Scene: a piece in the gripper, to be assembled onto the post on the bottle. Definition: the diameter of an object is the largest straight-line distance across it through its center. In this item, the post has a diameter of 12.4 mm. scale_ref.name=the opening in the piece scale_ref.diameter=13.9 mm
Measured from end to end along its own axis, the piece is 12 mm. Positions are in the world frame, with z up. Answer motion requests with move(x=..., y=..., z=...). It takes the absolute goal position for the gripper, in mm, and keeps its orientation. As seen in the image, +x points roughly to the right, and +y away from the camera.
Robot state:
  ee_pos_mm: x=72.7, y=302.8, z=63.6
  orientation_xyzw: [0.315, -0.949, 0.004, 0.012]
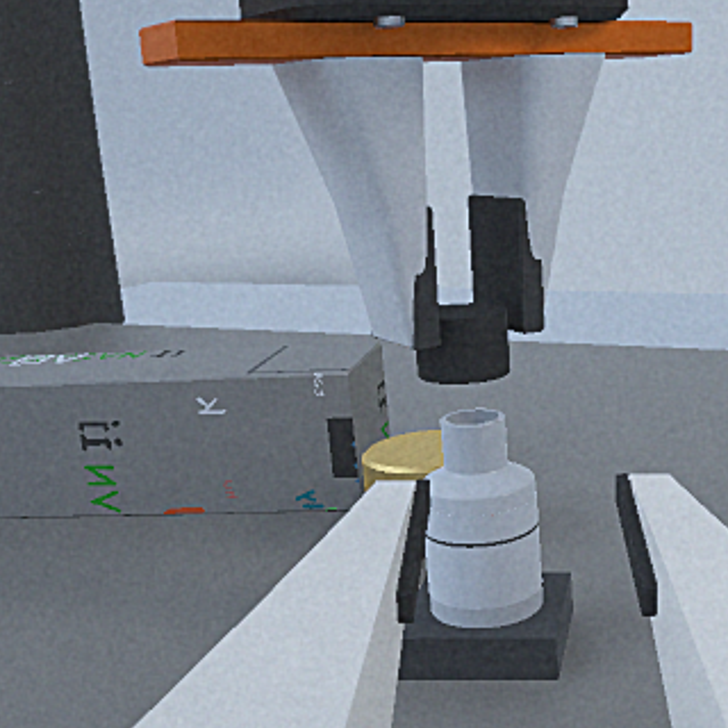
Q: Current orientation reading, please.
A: [0.315, -0.949, 0.004, 0.012]
